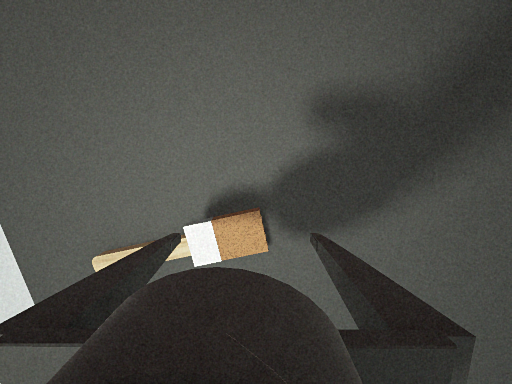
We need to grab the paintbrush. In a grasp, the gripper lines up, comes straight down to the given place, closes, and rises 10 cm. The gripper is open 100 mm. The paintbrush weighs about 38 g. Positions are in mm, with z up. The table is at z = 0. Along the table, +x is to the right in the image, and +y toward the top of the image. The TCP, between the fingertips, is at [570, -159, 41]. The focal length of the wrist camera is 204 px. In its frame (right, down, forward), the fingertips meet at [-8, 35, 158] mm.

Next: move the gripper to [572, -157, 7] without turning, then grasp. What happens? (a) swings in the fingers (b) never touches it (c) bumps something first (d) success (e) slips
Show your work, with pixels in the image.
Open fingertips: [196, 221] and [303, 221]
Their height above the table: 7 mm
Way in: a finger hits the paintbrush at [194, 224].
Answer: c

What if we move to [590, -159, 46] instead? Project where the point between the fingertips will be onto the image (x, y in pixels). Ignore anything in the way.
[271, 240]

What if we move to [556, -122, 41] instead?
[226, 190]
